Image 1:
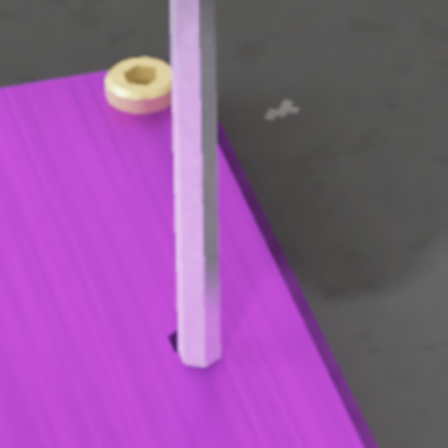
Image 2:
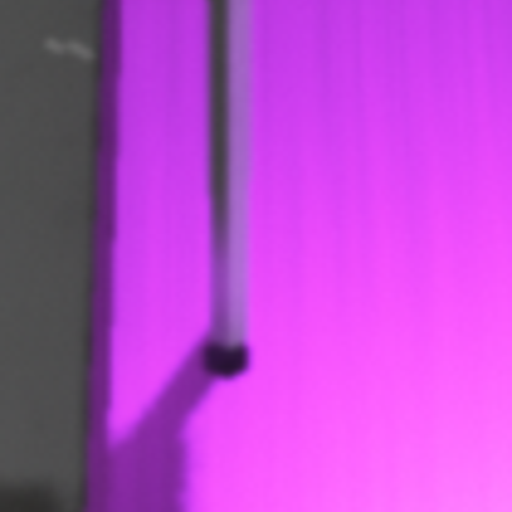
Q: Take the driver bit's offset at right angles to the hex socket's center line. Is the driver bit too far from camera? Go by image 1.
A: No

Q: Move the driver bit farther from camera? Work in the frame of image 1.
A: Yes
